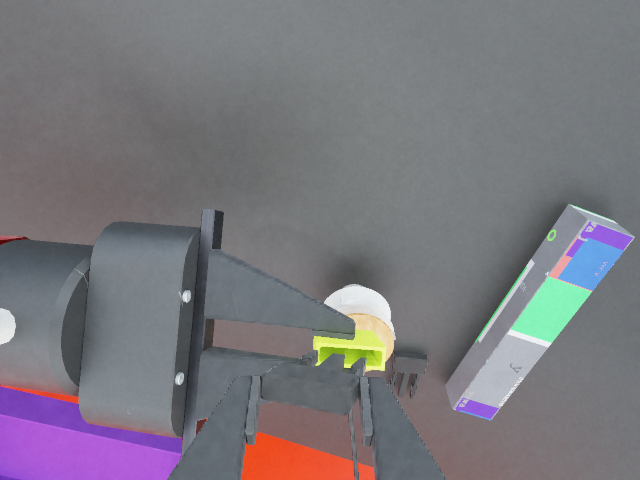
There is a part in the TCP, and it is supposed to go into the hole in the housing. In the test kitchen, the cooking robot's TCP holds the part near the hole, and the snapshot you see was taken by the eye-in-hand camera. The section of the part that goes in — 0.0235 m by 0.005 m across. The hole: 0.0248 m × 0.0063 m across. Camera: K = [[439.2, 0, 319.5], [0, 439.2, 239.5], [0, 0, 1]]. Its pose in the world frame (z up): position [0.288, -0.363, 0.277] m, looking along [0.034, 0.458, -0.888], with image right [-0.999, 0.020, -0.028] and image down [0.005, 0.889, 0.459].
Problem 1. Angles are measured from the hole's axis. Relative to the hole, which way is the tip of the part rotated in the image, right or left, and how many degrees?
Right, 16 degrees
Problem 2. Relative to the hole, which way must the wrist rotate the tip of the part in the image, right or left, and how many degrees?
Left, 16 degrees
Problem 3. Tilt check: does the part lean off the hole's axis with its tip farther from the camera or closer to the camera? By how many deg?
farther, 8°
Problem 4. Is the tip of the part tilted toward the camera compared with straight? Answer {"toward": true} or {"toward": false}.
{"toward": false}
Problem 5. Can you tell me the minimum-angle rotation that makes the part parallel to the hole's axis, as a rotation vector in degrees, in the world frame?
[-2, -16, -8]
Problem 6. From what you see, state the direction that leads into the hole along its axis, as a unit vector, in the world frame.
[0.07, 0.47, -0.88]
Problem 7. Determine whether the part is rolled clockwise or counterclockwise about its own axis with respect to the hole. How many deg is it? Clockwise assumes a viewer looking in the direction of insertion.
clockwise, 1°
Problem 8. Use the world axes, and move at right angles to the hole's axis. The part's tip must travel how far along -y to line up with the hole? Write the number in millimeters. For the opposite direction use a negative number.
0
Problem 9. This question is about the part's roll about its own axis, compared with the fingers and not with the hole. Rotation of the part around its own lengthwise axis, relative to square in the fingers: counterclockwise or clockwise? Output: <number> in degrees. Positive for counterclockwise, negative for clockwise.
-5
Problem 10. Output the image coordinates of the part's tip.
(338, 360)
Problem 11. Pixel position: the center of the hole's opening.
(350, 356)
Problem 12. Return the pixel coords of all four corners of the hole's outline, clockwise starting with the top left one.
(319, 346), (382, 350), (381, 366), (318, 362)
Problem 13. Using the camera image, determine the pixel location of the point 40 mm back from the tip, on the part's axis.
(307, 390)
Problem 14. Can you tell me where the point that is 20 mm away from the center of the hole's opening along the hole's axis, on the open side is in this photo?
(356, 371)
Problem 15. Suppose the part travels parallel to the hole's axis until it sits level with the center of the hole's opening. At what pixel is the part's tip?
(338, 357)
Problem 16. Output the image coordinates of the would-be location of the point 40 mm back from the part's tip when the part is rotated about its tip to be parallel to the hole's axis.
(349, 395)
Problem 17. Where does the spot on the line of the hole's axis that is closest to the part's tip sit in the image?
(351, 359)
